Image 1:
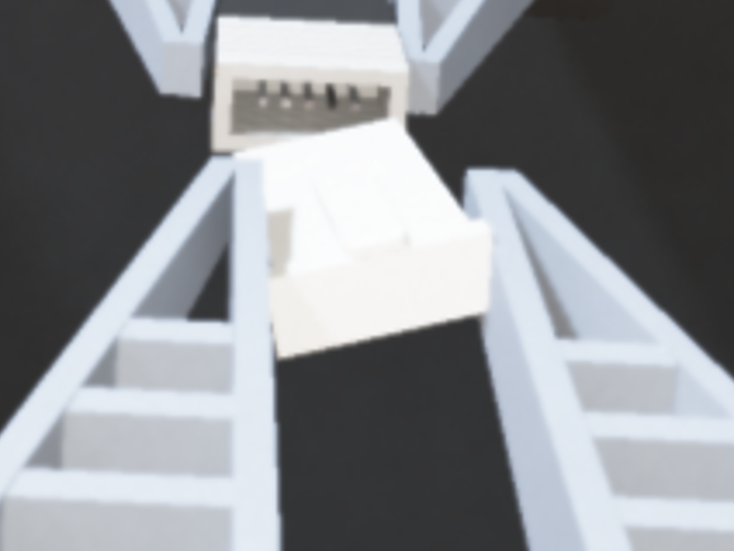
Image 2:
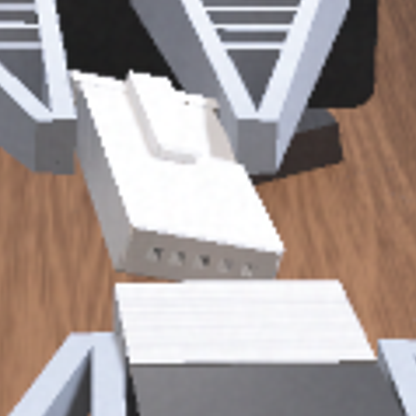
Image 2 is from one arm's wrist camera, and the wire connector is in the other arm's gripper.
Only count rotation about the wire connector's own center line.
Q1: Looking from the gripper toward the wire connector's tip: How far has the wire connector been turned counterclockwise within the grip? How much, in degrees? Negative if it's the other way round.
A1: +14
